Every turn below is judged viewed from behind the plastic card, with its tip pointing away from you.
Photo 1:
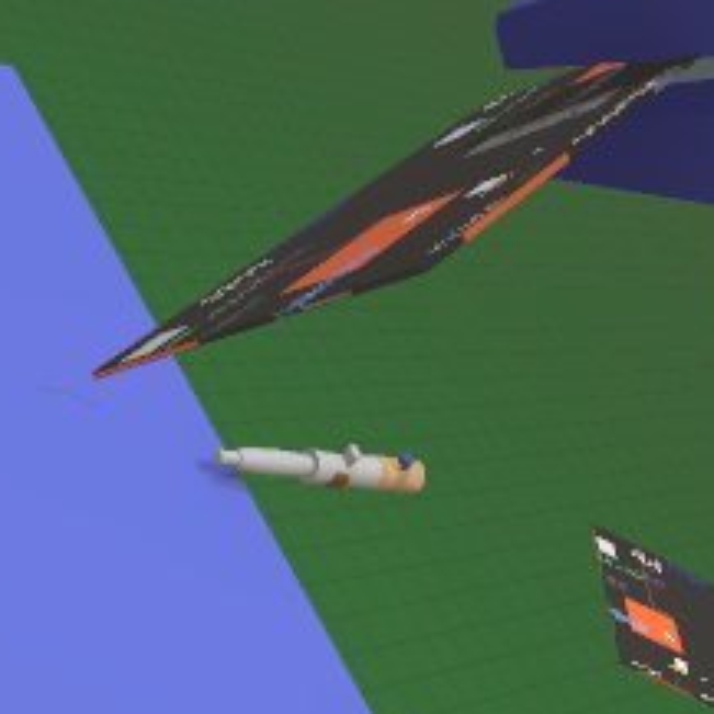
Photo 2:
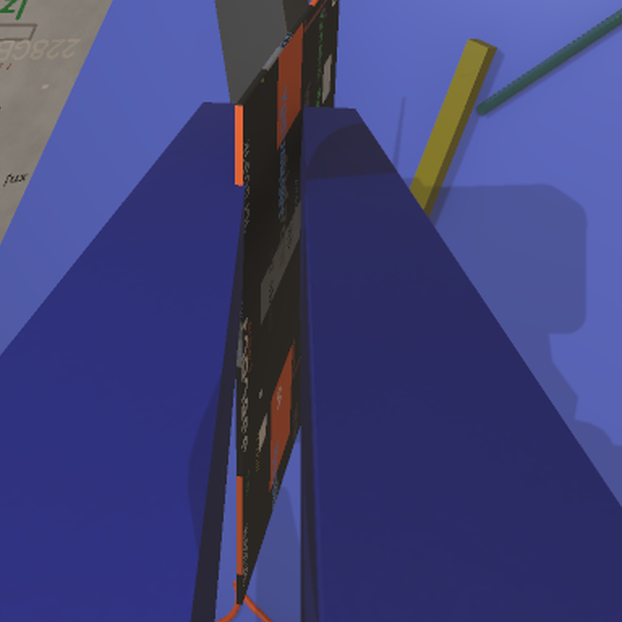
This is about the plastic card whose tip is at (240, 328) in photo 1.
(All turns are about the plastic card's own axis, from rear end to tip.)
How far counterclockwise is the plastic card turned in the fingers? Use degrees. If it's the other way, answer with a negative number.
-14

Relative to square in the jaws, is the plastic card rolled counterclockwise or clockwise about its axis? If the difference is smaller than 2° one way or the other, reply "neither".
clockwise
